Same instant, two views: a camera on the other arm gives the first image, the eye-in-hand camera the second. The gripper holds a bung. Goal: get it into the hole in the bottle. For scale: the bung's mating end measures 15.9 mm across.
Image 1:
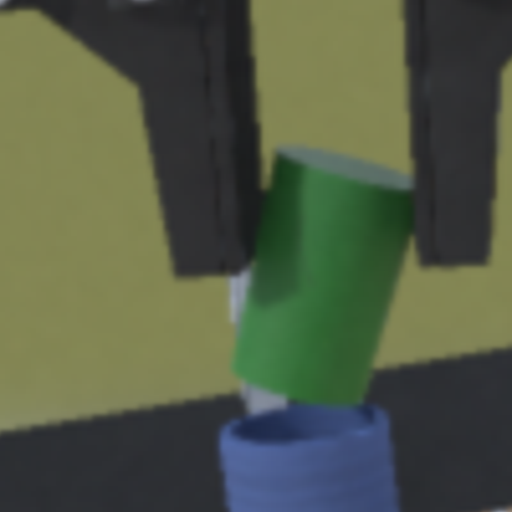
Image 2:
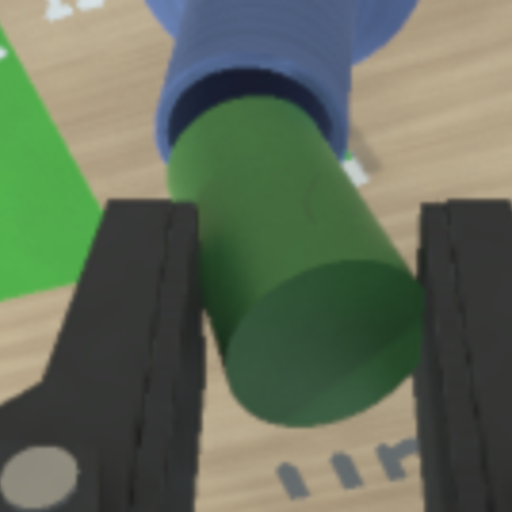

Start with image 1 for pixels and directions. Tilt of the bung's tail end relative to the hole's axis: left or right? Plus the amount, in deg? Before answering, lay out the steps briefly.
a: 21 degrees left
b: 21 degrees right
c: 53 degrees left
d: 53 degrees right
Tip at [297, 382]
20 mm back along its center line: [341, 208]
If it were straight, that would be at [274, 202]
The difference has a component of 66.0 px right
At about 9.32 px/mm, that's 66.0 / 9.32 = 7.1 mm
Its tail end leans asin(7.1 / 20) = 21° that way, so its tip points left
So: b
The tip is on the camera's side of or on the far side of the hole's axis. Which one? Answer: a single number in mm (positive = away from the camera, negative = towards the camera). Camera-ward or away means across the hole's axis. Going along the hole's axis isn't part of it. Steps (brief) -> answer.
Image 1: tip at [297, 382], hole at [303, 422]
Image 2: tip at [245, 165], hole at [250, 137]
Let g be the gap along the axis, d the offset away from image 1's camera, and s the offset to the right in image 1
s ≈ -0.1 mm
In image 1 it looks 4.4 mm out along the axis: 0.97 g + 0.24 d = 4.4
In image 2 it looks 2.7 mm out along the axis: 0.59 g - 0.77 d - 0.24 s = 2.7
Solving: g = 4.5 mm, d = 0.0 mm
So: 0.0
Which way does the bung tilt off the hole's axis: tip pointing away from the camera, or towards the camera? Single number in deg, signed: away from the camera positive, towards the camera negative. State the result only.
3
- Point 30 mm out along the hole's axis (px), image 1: [268, 151]
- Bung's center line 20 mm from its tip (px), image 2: [312, 307]
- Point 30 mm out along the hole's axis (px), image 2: [215, 368]
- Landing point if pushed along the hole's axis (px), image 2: [249, 137]
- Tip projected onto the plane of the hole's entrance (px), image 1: [302, 422]
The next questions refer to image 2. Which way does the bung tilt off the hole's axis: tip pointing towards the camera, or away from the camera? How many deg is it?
Away, 4 degrees
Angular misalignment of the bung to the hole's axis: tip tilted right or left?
Left
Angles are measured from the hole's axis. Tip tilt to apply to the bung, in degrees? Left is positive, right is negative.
-21°
